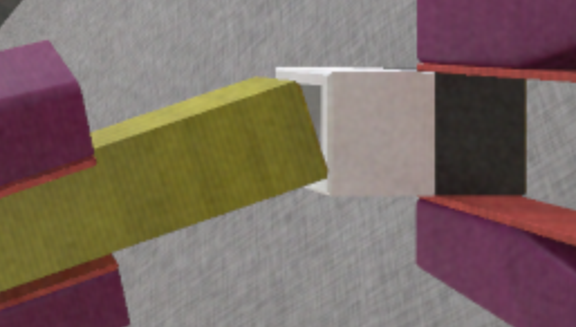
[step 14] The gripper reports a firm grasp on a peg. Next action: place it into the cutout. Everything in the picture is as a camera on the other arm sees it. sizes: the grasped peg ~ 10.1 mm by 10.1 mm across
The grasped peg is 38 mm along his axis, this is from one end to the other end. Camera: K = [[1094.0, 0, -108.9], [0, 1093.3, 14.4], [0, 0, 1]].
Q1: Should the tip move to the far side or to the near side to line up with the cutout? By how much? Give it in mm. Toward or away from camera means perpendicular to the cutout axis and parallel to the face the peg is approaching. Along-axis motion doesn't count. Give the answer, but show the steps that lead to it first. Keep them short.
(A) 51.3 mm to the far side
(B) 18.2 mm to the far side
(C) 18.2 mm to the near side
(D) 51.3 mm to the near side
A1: Tip at (295, 123), cutout at (299, 128)
Gap along the axis ≈ 9.4 mm
Pushed straight in, it lands at (382, 123)
Its miss has a component of 82.3 px to the near side
Scale that way ≈ 4.51 px/mm
Offset = 82.3 / 4.51 = 18.2 mm
=> B
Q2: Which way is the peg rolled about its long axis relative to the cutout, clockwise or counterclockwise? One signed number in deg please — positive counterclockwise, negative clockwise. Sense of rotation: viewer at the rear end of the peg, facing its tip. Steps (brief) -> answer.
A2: Across its tip, its midline runs from (281, 82) to (308, 164)
Matched to the cutout, that would run from (282, 82) to (308, 164)
So it's rolled about 1° counterclockwise
=> +1
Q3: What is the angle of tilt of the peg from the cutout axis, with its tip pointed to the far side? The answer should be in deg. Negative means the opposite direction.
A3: -4
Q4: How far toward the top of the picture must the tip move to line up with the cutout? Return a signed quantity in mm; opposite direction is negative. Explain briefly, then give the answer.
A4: Tip at (295, 123), cutout at (299, 128)
Gap along the axis ≈ 9.4 mm
Pushed straight in, it lands at (382, 123)
Its miss has a component of 4.8 px toward the top of the picture
Scale that way ≈ 9.02 px/mm
Offset = 4.8 / 9.02 = 0.5 mm
=> -0.5
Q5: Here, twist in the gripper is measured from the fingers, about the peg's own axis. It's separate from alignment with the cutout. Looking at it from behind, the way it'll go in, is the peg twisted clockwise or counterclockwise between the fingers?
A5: counterclockwise
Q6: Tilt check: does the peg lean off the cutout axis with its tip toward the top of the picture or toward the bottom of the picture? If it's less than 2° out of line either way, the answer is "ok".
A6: up
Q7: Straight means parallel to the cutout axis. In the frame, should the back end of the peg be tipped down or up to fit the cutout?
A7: up
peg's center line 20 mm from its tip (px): (112, 185)
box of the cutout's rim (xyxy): [279, 81, 322, 179]
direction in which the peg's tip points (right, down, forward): [0.95, -0.31, 0.05]
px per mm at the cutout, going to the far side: 3.9
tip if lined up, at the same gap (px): (224, 127)
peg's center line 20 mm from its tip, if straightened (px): (104, 122)
